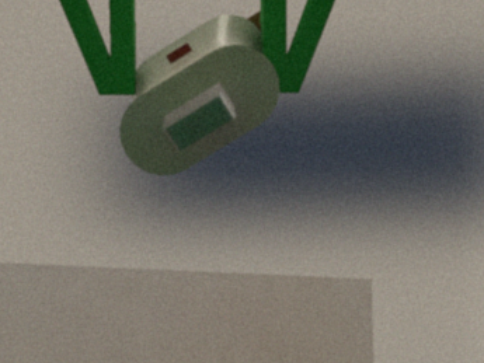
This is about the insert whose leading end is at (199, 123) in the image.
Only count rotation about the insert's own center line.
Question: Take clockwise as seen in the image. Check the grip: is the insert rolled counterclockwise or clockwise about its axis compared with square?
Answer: counterclockwise
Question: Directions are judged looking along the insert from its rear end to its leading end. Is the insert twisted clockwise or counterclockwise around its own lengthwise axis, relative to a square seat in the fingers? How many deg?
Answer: clockwise, 31 deg
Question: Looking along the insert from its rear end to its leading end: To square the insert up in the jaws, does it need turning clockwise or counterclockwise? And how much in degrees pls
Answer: counterclockwise, 31 deg
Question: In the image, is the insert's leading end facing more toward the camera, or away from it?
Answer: toward
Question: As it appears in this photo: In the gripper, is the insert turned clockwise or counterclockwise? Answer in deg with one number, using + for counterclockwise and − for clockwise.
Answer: 31
